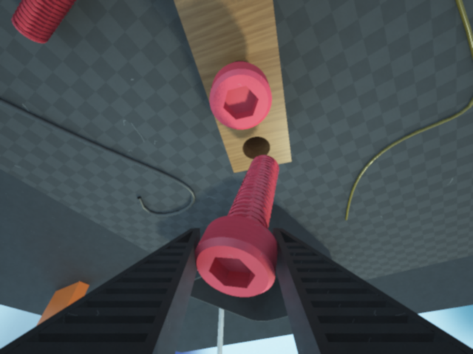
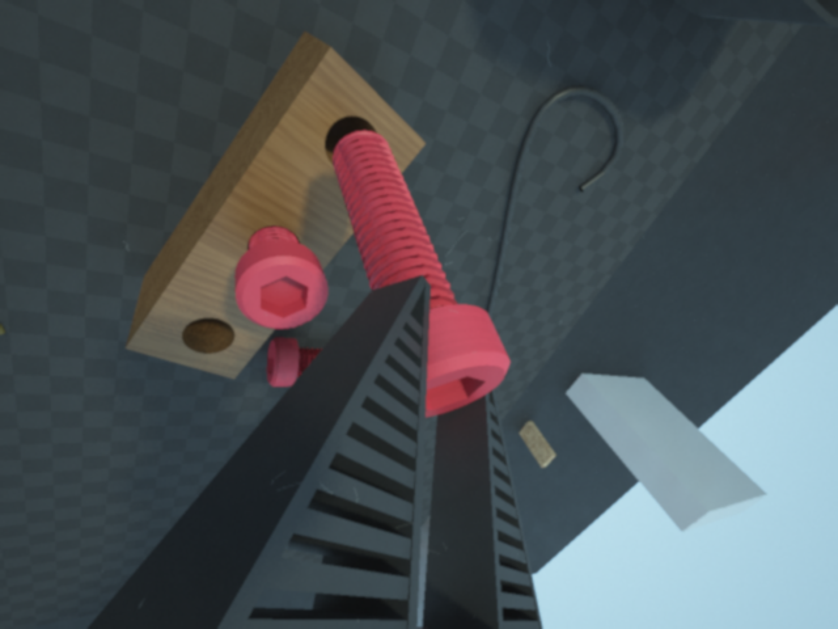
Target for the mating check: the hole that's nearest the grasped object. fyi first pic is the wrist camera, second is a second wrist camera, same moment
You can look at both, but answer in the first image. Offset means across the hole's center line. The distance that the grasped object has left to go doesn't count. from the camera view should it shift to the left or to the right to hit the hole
to the left
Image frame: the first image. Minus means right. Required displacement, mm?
4.1 mm
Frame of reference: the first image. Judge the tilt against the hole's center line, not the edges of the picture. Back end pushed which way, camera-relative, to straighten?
Away from the camera.
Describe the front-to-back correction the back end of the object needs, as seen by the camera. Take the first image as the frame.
Leaning away from the camera
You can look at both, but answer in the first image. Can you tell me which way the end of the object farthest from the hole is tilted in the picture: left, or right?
Left
